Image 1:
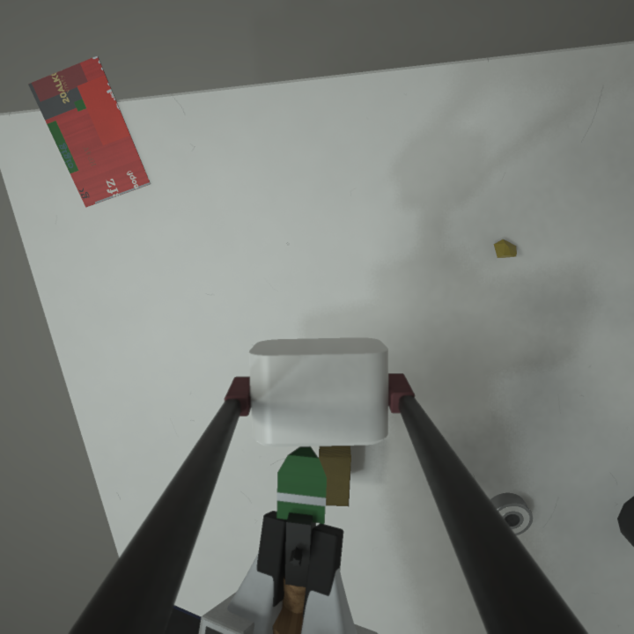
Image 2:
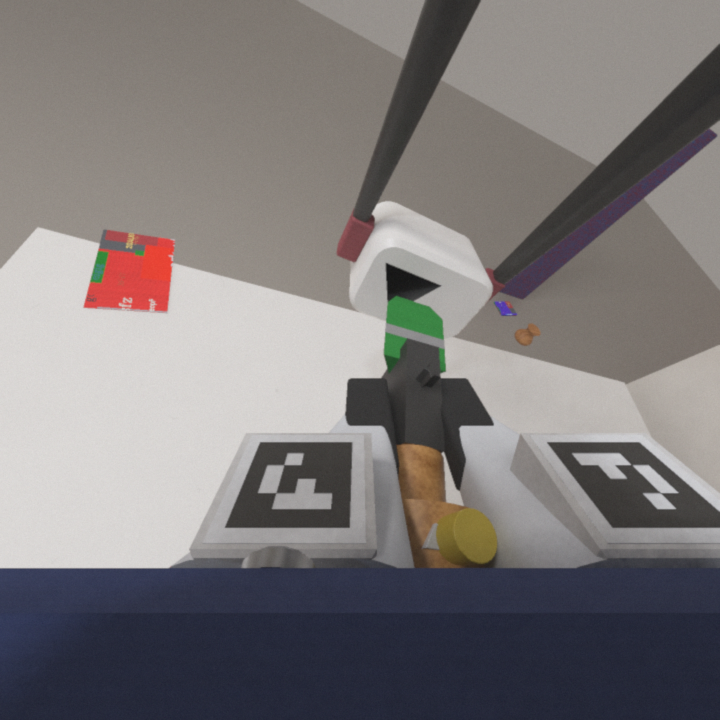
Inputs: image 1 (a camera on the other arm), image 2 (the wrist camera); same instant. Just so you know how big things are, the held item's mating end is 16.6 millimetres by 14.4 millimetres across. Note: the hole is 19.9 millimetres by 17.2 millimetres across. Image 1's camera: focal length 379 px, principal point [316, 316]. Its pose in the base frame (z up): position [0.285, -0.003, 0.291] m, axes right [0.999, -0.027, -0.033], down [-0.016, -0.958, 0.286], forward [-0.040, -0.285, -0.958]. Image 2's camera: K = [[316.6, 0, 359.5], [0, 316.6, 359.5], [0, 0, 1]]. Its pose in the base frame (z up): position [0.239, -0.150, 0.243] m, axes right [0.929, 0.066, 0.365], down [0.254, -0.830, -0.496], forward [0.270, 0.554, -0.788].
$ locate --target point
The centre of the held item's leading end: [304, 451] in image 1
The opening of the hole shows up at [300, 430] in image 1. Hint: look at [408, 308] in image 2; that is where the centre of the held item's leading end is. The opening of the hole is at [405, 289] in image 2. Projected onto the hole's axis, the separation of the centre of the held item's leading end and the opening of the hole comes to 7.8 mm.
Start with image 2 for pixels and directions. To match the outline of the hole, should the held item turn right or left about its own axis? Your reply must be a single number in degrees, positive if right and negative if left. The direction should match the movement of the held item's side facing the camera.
+7
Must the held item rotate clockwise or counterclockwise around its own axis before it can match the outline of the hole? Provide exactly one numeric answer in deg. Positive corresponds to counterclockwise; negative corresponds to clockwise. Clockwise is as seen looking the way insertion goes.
-7
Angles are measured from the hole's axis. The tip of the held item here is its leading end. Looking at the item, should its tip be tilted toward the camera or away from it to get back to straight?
away
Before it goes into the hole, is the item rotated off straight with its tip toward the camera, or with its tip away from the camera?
It's rotated with its tip toward the camera.
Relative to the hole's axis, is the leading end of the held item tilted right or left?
Right
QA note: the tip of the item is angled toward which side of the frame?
Right
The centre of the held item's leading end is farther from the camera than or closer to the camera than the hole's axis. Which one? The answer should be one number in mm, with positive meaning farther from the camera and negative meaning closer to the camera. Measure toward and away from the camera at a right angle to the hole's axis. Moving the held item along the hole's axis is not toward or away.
+2
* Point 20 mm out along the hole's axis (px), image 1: [302, 487]
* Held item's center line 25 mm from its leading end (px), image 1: [302, 513]
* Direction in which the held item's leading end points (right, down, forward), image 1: [0.04, -0.97, -0.25]
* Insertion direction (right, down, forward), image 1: [-0.02, -0.99, -0.11]
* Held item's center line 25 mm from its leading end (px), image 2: [407, 376]
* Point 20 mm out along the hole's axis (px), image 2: [412, 331]
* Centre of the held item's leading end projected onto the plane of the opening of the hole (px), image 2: [406, 293]
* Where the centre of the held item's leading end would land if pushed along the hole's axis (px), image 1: [304, 429]
